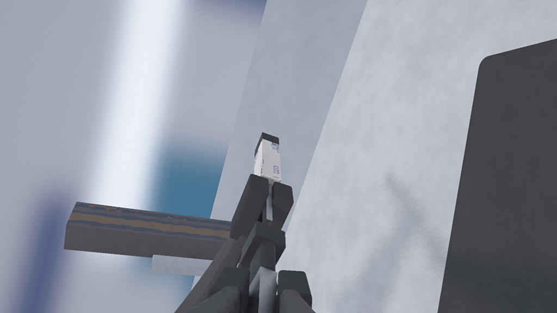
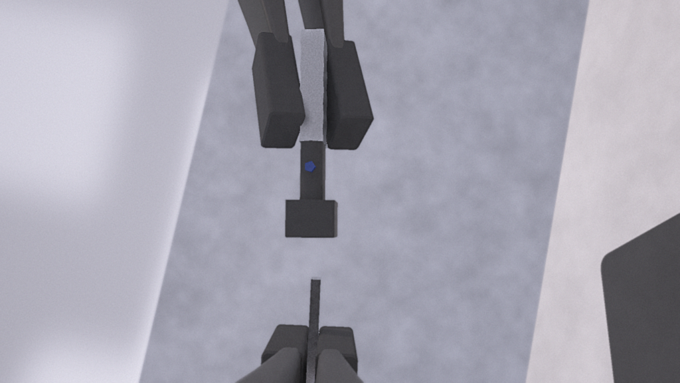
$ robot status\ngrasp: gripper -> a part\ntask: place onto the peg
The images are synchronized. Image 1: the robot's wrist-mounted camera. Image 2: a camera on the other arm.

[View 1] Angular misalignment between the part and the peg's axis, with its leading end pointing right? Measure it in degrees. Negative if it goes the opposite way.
+1
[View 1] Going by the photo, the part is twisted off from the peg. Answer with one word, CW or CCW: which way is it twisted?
CW
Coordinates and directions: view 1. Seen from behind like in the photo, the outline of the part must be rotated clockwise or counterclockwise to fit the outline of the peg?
counterclockwise
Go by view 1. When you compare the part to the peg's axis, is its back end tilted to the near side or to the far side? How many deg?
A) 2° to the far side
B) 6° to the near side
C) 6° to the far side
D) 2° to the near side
D
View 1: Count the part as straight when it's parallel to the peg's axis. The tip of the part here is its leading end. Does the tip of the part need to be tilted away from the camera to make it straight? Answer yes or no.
no
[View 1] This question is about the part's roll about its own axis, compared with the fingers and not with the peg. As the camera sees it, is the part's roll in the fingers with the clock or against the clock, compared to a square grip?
with the clock
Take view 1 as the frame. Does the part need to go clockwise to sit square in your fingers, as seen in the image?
No
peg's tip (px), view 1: (267, 224)
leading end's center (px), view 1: (263, 240)
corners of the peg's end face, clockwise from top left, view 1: (266, 218), (272, 220), (268, 230), (262, 228)
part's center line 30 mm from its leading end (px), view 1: (261, 292)
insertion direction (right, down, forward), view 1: [-0.03, -0.43, 0.90]
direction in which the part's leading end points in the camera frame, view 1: [-0.01, -0.39, 0.92]
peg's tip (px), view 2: (316, 278)
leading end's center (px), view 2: (312, 237)
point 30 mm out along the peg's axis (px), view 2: (320, 167)
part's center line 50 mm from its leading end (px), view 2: (314, 56)
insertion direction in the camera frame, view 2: [-0.04, 1.00, -0.04]
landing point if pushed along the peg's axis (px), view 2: (310, 278)
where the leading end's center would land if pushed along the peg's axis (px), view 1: (263, 224)
